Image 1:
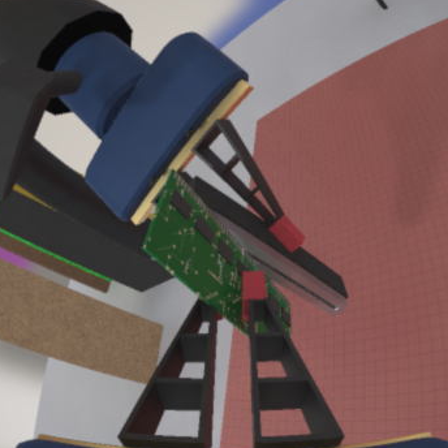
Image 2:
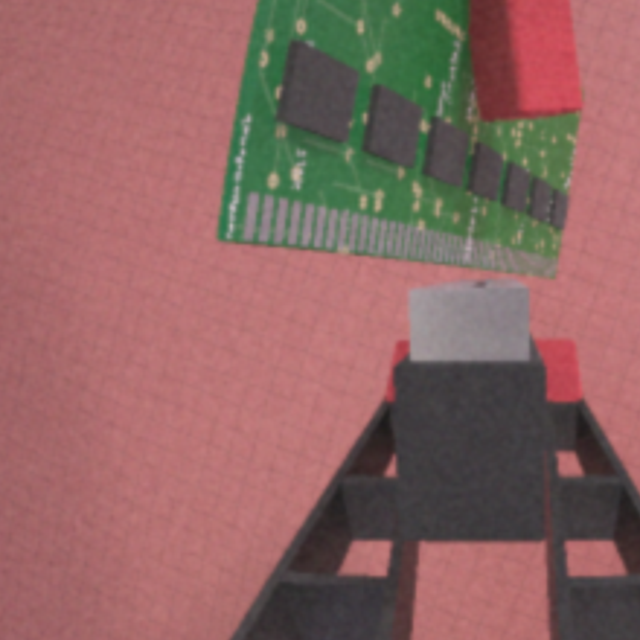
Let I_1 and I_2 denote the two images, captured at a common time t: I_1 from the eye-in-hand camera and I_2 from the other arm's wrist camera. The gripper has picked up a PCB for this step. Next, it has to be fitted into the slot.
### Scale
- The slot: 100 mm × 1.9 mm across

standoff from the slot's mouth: 2.3 mm
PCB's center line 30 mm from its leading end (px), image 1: (238, 305)

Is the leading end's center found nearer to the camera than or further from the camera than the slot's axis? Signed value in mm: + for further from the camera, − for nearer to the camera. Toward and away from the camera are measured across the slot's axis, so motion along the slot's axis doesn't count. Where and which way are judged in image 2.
-25.3
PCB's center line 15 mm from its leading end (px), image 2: (478, 159)

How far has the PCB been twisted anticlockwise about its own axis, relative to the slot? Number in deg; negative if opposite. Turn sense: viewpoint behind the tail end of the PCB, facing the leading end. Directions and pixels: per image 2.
-18
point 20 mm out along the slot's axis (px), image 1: (283, 303)

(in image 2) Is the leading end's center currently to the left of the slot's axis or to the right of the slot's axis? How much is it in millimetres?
left, 3.3 mm
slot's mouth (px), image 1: (278, 272)
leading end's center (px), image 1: (242, 249)
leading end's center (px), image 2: (462, 267)
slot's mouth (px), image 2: (484, 281)
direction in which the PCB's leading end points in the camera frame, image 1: [0.05, -0.81, 0.58]

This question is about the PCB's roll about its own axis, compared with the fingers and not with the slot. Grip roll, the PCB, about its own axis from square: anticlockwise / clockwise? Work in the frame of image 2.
anticlockwise
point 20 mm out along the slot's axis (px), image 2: (483, 166)
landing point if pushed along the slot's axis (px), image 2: (462, 284)

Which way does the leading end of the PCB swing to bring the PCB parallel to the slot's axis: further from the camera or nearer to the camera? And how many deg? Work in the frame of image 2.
nearer, 1 degree
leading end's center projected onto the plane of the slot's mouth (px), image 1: (242, 245)

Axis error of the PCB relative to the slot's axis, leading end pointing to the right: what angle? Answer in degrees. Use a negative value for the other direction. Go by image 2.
-9
